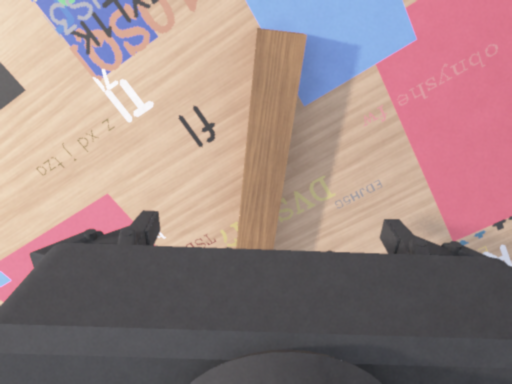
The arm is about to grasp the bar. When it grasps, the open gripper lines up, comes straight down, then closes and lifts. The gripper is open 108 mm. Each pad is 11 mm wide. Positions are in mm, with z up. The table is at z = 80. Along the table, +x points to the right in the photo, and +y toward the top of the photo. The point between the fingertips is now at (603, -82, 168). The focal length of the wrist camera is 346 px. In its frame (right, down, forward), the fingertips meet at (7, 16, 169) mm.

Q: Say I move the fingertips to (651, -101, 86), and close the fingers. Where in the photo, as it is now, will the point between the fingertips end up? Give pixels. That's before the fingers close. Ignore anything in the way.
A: (332, 185)

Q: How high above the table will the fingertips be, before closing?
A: 6 mm

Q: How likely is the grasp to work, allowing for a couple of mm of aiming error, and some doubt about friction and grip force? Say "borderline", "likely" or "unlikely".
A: unlikely

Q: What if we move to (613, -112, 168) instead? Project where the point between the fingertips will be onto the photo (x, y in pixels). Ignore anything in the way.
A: (288, 273)

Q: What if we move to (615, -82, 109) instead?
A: (286, 174)

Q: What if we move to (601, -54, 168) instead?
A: (267, 172)

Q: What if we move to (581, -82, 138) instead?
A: (230, 194)

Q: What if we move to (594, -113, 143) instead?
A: (252, 245)

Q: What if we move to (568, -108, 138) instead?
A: (210, 233)

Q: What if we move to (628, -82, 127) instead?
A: (310, 186)
